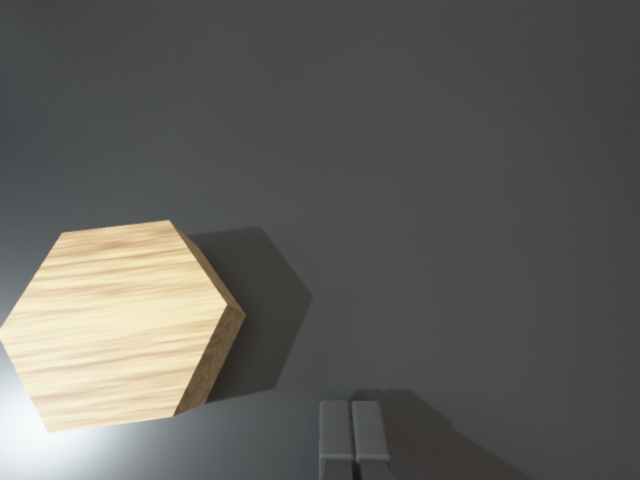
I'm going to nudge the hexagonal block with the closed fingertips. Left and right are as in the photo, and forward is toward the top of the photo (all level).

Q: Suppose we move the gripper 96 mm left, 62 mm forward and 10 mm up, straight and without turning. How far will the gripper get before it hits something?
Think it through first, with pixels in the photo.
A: Path of the gripper's tip: (349, 417) to (74, 228)
Height above the table: 10 mm to 20 mm
After 39 mm, a finger hits the hexagonal block at (222, 335).
Answer: About 39 mm
